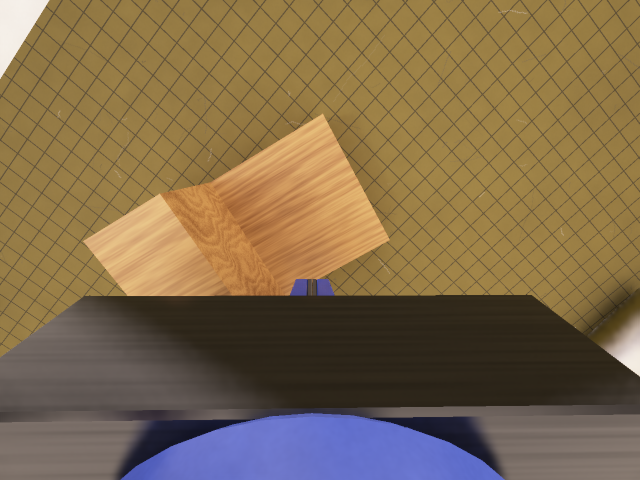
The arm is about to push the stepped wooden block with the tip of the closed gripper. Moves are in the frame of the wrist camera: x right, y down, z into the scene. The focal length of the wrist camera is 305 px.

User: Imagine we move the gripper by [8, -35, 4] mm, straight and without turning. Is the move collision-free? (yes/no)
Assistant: no
